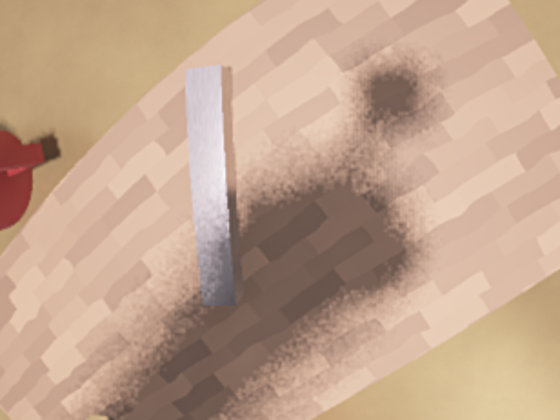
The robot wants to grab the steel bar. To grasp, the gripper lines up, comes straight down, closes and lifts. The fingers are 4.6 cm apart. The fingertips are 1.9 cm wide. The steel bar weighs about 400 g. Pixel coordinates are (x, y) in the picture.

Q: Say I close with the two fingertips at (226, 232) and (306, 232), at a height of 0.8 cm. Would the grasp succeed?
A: No
